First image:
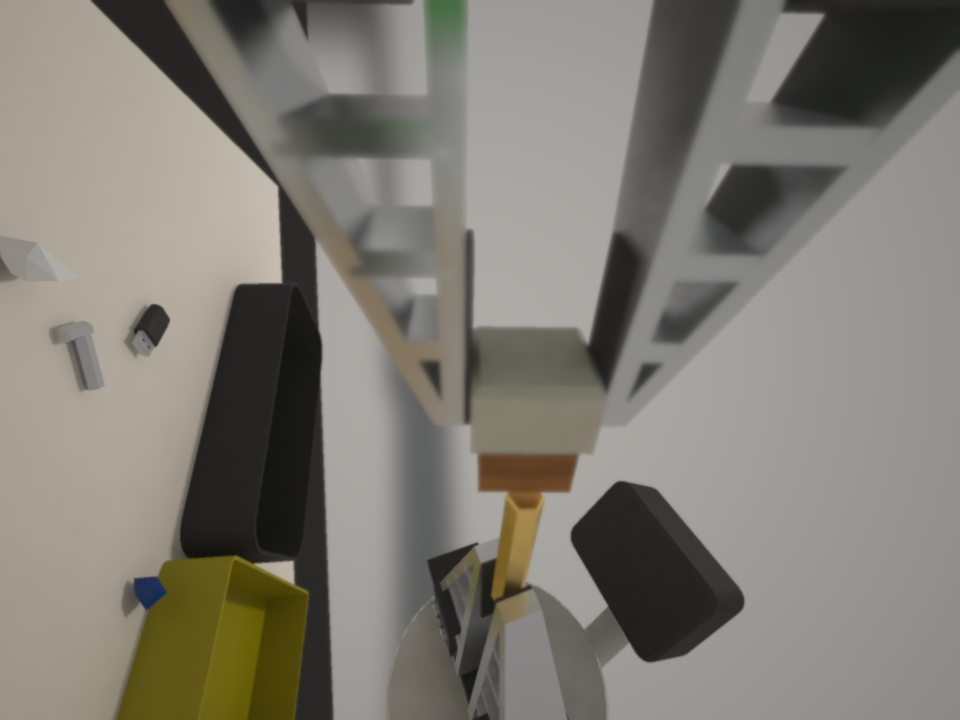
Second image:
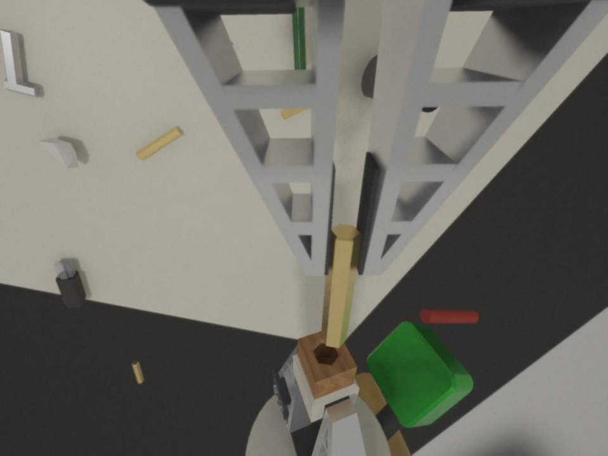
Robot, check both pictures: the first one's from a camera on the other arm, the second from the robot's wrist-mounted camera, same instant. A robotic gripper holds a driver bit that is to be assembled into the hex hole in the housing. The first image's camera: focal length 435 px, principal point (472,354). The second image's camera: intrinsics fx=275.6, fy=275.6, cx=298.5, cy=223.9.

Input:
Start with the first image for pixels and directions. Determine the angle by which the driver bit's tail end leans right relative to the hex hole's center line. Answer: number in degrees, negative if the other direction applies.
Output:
-1

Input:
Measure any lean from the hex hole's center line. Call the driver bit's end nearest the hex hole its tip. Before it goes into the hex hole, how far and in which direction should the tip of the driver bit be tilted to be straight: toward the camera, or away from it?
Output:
2° toward the camera

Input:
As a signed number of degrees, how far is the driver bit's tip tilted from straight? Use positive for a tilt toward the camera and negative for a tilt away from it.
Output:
-2°

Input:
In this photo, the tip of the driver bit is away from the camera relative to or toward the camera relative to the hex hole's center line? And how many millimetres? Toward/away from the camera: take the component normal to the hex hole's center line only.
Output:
toward, 1 mm

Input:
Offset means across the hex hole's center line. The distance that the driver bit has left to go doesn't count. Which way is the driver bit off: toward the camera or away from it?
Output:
Toward the camera, 1 mm.

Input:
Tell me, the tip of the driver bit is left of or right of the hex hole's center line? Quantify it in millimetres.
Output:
right, 2 mm

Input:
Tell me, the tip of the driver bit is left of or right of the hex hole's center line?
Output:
right
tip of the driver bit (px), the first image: (525,495)
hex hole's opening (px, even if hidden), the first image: (520,459)
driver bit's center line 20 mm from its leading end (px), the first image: (515,552)
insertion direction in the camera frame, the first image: [0.02, -0.80, -0.59]
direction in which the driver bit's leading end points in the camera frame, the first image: [0.05, -0.82, -0.58]
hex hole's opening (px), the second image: (326,352)
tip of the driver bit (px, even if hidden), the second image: (333,338)
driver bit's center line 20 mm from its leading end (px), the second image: (338,291)
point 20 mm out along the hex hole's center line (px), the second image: (329,312)
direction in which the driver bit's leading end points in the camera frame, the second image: [-0.01, 0.85, 0.53]
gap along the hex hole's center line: 9 mm
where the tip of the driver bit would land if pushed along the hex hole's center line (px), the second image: (331,355)
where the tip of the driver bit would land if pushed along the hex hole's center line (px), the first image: (530,464)

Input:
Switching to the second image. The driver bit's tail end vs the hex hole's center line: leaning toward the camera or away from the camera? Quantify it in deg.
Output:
away, 2 degrees

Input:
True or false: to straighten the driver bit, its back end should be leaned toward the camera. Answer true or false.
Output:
true
